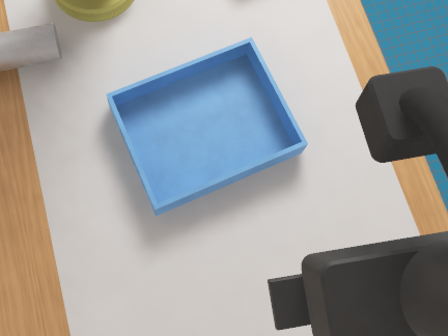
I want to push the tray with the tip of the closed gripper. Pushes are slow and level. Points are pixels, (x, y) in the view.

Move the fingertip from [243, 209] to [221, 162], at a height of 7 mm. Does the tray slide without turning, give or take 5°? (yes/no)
yes
